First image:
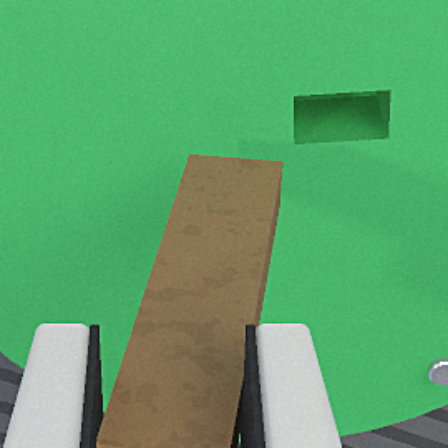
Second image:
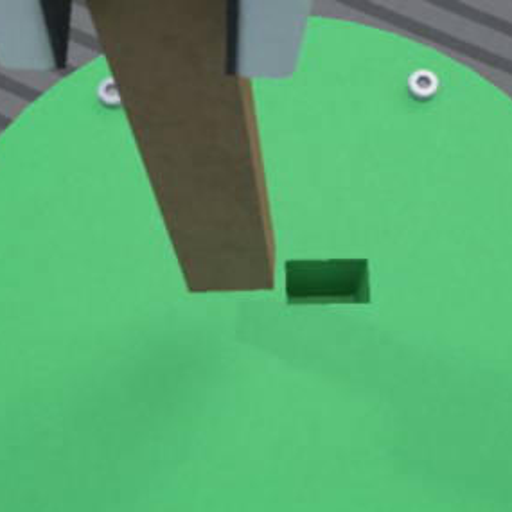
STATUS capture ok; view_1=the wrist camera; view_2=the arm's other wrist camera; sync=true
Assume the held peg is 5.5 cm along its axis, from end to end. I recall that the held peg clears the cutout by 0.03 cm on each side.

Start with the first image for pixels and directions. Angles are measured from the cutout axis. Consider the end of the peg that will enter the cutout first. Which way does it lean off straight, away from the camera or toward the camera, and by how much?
Away from the camera, 5°

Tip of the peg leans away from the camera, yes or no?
Yes

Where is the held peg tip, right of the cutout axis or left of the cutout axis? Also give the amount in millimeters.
Left, 14 mm

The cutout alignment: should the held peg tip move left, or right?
Right

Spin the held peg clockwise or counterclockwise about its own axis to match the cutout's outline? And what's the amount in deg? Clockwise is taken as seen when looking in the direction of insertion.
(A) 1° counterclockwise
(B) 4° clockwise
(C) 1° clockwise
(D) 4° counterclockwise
D

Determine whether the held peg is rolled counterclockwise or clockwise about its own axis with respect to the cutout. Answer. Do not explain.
Clockwise

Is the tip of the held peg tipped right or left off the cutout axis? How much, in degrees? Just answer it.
Right, 8°

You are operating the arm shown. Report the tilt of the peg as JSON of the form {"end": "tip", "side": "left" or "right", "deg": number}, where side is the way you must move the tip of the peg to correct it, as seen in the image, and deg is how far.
{"end": "tip", "side": "left", "deg": 8}

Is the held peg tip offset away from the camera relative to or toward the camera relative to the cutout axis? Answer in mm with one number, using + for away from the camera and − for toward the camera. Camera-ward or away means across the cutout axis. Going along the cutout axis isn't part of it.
1

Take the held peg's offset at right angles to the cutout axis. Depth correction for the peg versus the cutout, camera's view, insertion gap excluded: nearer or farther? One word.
nearer

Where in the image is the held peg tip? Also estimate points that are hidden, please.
(235, 178)

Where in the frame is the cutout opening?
(341, 117)

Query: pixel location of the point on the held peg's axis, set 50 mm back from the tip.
(169, 444)

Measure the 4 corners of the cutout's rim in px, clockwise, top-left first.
(293, 96), (390, 89), (388, 138), (294, 144)

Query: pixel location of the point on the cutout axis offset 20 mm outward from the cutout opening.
(361, 203)

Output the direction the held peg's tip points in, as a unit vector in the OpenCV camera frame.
[0.16, -0.56, 0.82]

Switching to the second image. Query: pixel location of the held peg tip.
(232, 272)

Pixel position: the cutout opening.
(327, 281)

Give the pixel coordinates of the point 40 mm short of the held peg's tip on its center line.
(171, 22)

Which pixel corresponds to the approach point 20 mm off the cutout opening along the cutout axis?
(349, 201)

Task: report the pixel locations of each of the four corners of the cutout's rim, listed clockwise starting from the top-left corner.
(284, 260), (368, 258), (370, 303), (286, 305)

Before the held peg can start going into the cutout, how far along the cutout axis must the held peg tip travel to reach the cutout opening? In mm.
9 mm

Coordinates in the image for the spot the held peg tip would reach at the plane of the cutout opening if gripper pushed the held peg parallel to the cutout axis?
(231, 301)

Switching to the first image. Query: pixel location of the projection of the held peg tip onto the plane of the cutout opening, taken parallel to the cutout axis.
(232, 143)

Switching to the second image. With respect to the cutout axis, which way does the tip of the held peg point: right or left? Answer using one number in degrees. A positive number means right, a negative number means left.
10

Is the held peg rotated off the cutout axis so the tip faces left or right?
Right
